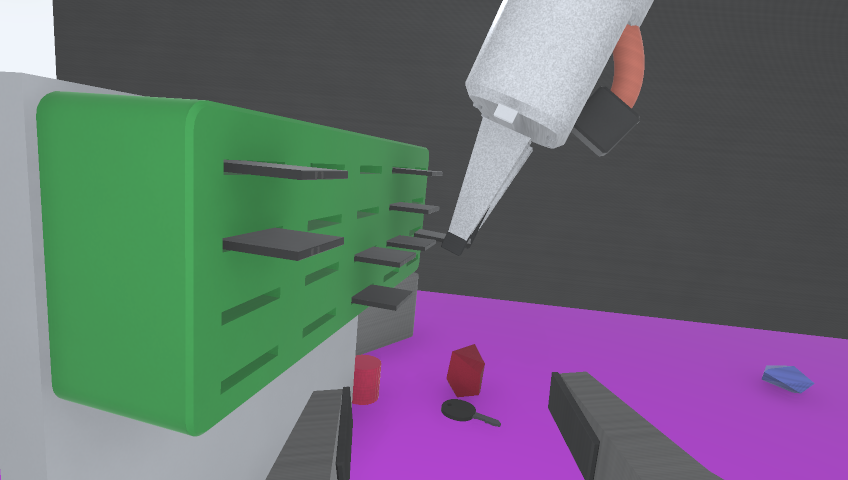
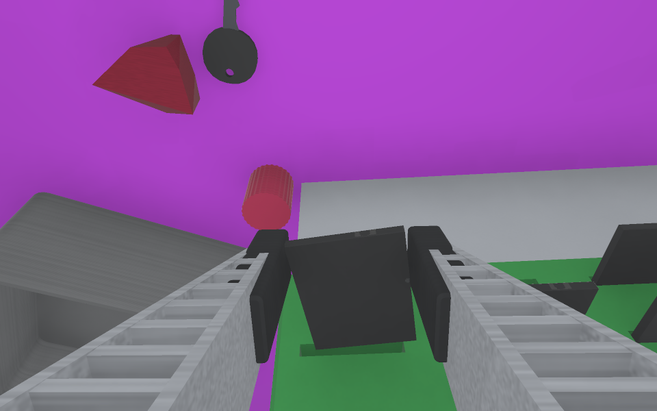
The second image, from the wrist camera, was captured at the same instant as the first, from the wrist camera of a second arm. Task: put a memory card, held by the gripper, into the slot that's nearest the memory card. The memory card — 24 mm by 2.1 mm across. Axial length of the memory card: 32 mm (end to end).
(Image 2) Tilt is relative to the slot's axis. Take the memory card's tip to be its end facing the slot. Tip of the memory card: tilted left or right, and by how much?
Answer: Right by 8.1°
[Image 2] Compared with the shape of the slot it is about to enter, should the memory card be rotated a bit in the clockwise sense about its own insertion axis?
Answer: No
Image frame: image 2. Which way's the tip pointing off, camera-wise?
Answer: Toward the camera.
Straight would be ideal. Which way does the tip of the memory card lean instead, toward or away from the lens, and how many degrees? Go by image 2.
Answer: Toward the lens, 4.3°
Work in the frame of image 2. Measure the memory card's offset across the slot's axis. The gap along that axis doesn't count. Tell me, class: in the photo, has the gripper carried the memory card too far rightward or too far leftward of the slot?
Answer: It has carried it too far rightward.
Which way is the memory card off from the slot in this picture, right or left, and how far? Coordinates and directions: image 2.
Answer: Right, 3.3 mm
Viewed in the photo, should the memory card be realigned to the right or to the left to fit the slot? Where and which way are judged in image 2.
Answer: Left
